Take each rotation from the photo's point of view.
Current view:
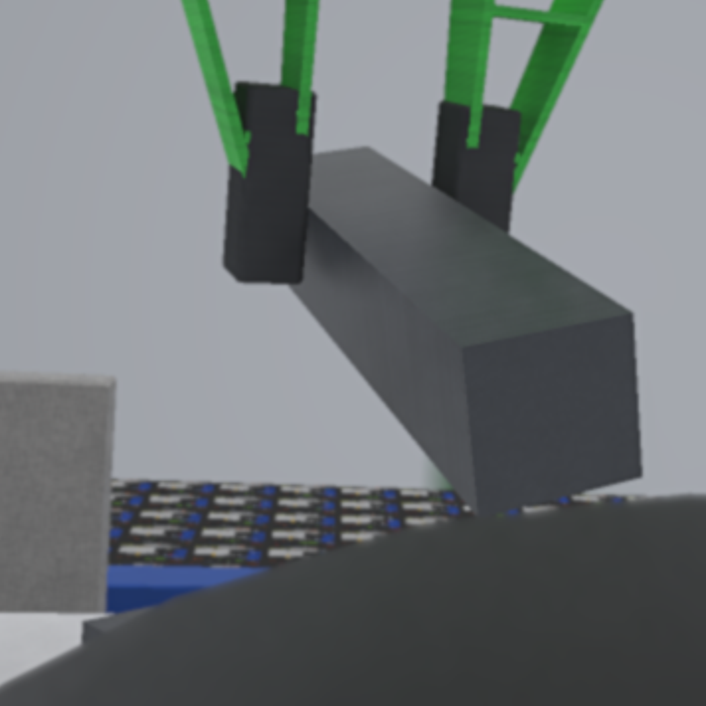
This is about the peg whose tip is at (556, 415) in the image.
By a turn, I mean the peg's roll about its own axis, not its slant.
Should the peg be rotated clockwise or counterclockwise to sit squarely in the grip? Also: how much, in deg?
Clockwise, 12 deg
